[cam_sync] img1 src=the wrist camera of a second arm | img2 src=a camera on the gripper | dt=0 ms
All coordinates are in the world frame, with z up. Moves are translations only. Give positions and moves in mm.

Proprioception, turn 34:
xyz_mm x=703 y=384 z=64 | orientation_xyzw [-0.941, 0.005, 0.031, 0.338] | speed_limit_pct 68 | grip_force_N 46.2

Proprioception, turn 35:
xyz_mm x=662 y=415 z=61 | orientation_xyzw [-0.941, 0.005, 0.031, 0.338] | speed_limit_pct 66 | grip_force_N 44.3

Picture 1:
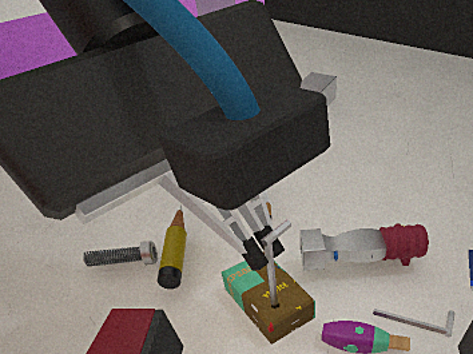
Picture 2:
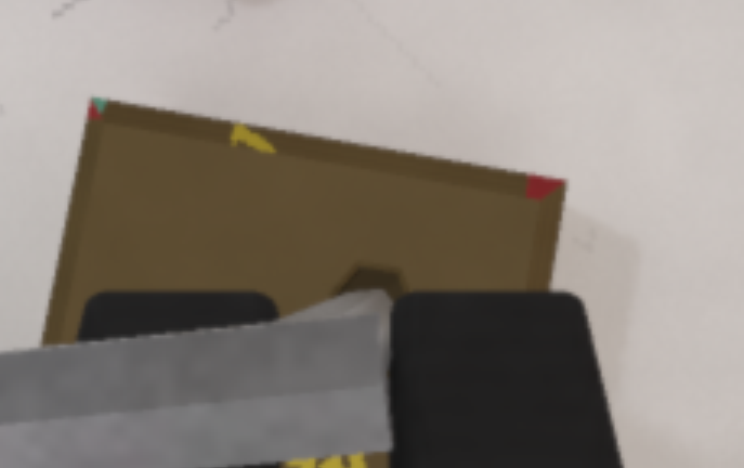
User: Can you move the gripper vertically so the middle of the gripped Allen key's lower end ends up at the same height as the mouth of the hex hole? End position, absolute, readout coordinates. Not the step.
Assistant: x=662 y=415 z=60

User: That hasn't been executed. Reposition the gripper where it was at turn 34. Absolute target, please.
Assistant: x=703 y=384 z=64
